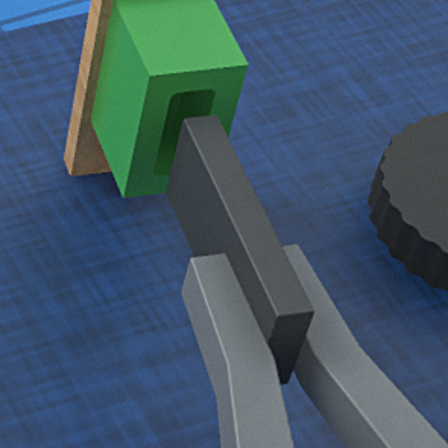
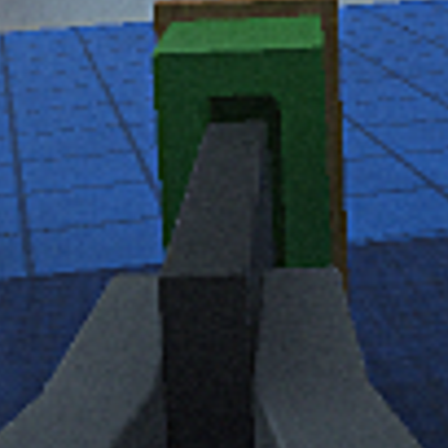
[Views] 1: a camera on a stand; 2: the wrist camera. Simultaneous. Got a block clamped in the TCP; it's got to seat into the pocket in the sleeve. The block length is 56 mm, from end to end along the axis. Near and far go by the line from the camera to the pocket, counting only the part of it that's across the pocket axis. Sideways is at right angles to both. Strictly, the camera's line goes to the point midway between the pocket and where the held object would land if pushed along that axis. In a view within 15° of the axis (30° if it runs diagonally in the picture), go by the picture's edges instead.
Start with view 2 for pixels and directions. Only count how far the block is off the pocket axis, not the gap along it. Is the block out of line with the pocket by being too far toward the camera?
No
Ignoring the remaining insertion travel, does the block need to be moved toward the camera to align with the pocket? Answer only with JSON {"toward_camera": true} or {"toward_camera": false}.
{"toward_camera": true}
